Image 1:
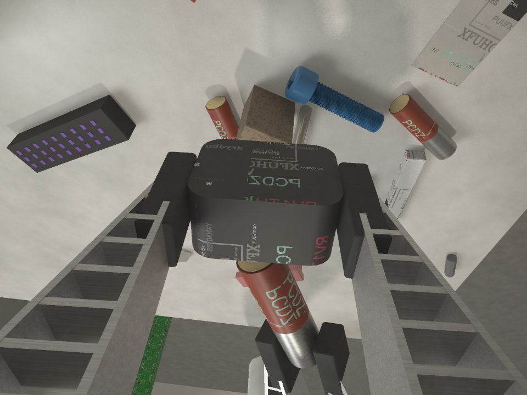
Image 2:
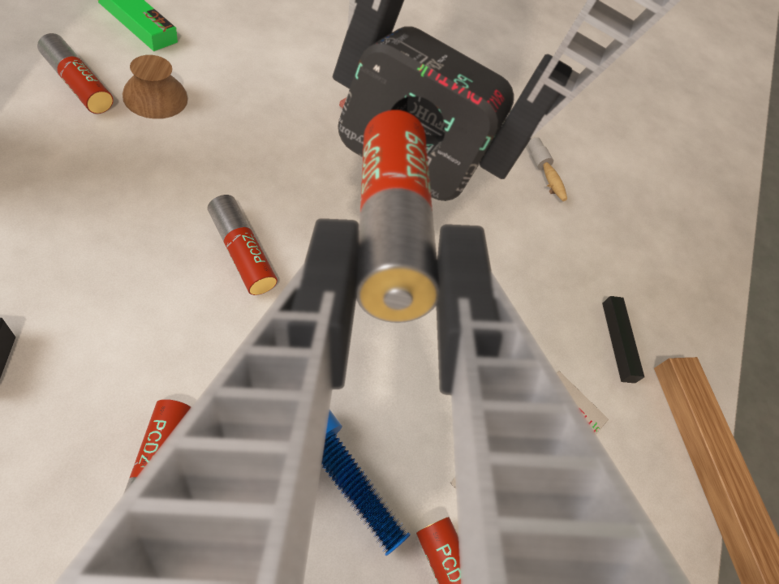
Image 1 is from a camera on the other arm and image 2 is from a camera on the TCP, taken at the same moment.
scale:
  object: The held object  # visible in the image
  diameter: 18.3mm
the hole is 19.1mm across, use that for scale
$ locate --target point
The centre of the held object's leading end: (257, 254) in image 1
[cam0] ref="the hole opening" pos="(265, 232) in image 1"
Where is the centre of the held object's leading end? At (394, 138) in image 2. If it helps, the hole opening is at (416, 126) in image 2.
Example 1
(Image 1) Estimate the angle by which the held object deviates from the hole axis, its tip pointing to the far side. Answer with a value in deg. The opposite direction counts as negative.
0
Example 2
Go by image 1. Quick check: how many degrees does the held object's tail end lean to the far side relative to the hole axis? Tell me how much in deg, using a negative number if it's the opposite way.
0
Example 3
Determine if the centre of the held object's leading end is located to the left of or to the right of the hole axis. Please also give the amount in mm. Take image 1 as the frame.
left, 2.5 mm
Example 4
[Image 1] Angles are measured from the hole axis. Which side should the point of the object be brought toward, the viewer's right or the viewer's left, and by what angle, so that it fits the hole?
The viewer's right, 23°
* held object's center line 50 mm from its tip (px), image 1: (297, 331)
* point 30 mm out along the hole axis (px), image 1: (262, 288)
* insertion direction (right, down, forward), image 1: [0.05, -0.82, -0.58]
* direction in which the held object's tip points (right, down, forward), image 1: [-0.35, -0.78, -0.52]
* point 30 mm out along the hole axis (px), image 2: (379, 164)
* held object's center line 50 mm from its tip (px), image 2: (397, 250)
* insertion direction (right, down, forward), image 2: [0.36, -0.56, 0.74]
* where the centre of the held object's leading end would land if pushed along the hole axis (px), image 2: (408, 124)
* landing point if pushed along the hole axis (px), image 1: (259, 230)
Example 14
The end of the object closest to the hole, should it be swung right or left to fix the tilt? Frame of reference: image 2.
It should be swung right.
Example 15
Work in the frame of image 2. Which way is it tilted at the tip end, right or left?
left
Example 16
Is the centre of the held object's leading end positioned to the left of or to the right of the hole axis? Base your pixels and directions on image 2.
left
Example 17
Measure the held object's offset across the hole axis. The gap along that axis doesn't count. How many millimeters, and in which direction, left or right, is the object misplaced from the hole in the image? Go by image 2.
2.5 mm, left
